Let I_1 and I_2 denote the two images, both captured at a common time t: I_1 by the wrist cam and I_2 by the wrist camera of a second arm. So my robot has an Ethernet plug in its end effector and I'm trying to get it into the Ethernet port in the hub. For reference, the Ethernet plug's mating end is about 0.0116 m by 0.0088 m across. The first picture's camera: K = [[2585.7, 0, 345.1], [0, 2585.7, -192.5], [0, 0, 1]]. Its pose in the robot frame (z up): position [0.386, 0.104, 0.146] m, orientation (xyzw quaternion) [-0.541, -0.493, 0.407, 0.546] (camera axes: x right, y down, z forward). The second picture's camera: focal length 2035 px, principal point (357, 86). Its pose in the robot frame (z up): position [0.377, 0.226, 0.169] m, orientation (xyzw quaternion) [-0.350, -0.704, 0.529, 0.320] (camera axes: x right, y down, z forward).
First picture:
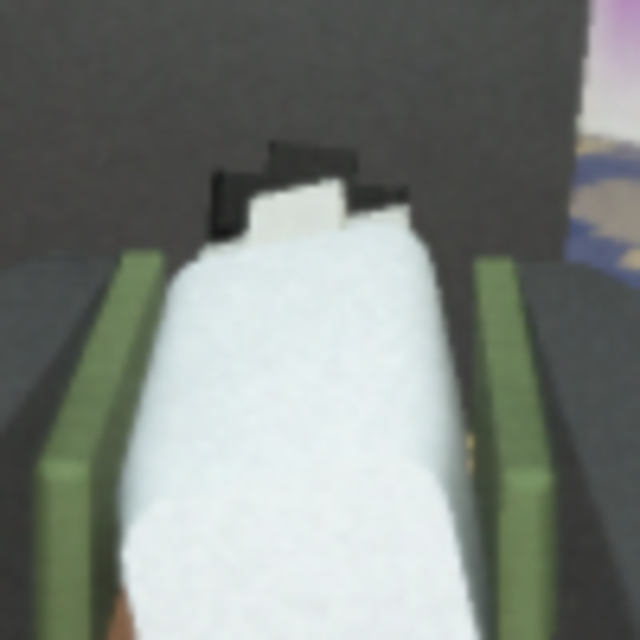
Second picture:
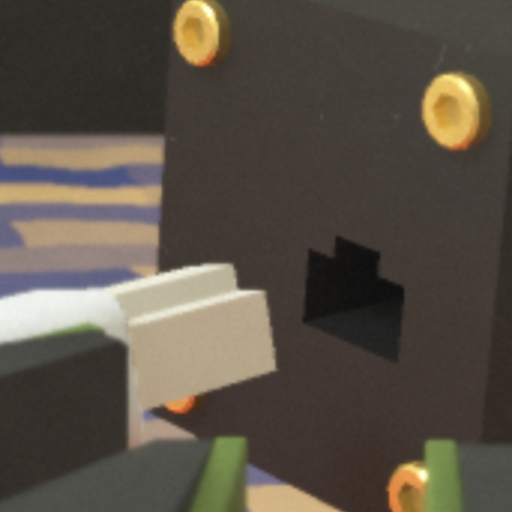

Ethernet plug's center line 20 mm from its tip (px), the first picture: (313, 390)
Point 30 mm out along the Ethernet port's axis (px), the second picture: (85, 376)
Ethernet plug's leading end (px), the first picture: (316, 282)
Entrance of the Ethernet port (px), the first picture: (305, 236)
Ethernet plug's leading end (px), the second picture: (225, 329)
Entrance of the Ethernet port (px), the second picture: (352, 305)
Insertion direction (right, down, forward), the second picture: [0.70, -0.11, 0.70]
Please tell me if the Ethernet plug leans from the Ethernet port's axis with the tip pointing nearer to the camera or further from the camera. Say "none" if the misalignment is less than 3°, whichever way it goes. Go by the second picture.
none
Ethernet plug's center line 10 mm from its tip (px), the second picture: (133, 355)
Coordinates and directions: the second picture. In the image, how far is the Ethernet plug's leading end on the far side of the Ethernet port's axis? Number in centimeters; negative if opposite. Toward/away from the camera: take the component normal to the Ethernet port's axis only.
-0.16
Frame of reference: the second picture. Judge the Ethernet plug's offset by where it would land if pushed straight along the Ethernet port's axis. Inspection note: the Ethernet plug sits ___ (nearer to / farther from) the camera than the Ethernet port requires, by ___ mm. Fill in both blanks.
Nearer to, 1.6 mm
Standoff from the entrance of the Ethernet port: 1.62 cm
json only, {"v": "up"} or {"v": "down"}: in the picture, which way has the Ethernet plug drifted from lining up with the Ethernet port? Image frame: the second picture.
{"v": "up"}
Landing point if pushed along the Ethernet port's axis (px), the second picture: (362, 293)
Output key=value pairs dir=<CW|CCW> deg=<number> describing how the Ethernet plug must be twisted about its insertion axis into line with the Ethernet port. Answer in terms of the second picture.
dir=CW deg=17.7
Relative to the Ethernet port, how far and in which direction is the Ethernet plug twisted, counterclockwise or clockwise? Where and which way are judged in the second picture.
It's twisted 17.7° counterclockwise.
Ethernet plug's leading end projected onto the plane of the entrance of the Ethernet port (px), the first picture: (324, 216)
